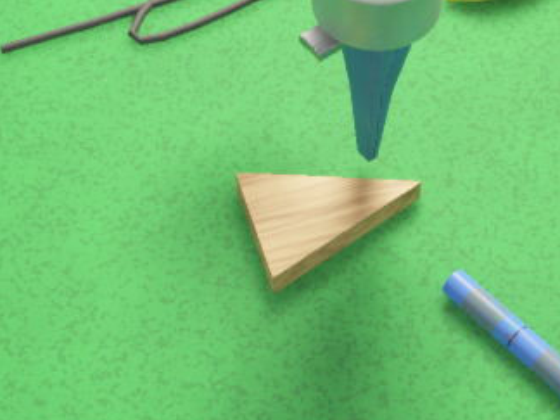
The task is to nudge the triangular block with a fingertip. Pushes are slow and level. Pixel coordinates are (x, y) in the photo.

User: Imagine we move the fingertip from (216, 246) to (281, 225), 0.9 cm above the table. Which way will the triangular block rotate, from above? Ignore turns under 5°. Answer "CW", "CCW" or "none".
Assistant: none
